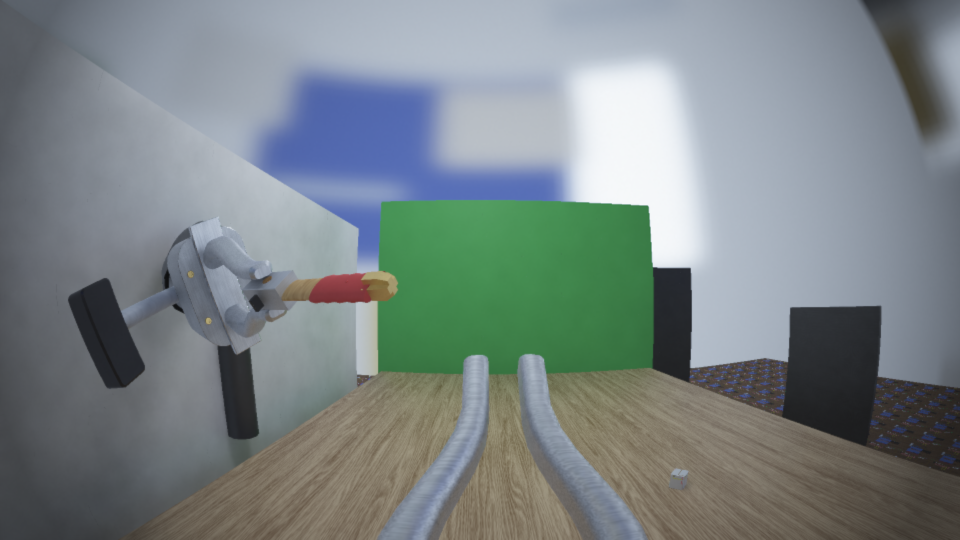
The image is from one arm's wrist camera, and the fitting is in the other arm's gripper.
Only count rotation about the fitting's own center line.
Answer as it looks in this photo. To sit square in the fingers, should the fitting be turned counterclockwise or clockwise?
clockwise
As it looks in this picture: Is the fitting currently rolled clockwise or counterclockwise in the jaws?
counterclockwise
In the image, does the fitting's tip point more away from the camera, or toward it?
toward
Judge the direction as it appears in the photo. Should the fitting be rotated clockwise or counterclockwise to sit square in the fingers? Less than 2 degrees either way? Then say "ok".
clockwise
